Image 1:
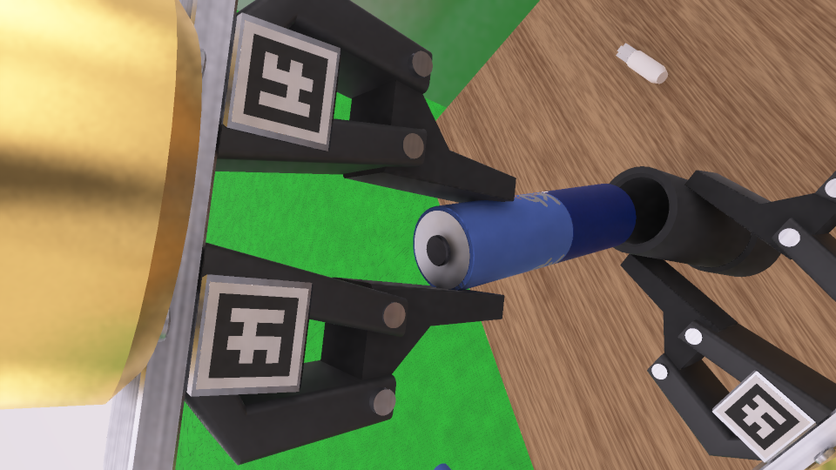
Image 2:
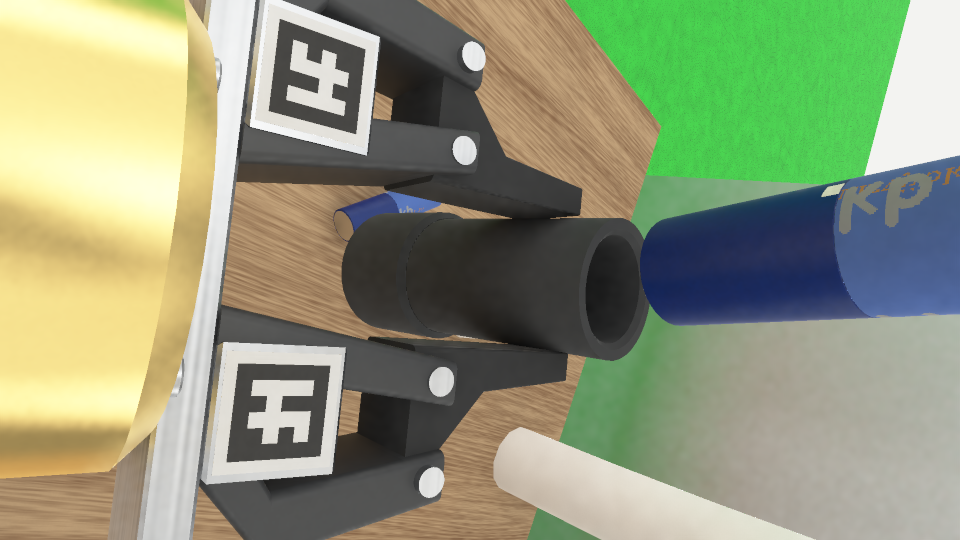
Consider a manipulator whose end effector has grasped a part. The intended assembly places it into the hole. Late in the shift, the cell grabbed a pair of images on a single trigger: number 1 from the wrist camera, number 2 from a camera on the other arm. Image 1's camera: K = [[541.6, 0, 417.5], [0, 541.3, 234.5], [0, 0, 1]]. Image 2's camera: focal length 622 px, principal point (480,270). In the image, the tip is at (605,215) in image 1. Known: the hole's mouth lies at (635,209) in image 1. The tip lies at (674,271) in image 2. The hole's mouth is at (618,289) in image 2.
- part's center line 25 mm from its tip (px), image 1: (554,226)
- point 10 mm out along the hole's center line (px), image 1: (614,204)
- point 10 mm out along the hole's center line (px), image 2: (670,293)
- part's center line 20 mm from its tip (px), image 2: (789,257)
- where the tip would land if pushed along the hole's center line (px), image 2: (619,268)
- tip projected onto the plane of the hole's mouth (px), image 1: (627,220)

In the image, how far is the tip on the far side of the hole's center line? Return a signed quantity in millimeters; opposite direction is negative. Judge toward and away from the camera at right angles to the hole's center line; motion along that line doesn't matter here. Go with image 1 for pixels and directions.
1

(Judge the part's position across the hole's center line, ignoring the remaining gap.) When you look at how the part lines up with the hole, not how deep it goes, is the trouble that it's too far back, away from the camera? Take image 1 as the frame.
Yes

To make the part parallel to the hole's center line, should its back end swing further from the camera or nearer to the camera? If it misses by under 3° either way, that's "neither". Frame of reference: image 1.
further

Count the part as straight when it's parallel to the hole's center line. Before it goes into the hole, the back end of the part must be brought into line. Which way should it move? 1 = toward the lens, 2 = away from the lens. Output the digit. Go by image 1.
2

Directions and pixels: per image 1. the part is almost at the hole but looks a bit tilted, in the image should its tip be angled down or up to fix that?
its tip should be angled down.

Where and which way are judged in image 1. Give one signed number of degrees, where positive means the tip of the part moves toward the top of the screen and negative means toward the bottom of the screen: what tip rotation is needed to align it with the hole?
-13

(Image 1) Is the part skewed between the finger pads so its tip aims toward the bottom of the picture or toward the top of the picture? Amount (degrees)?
15° up

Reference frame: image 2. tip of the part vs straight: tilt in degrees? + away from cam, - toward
+14°
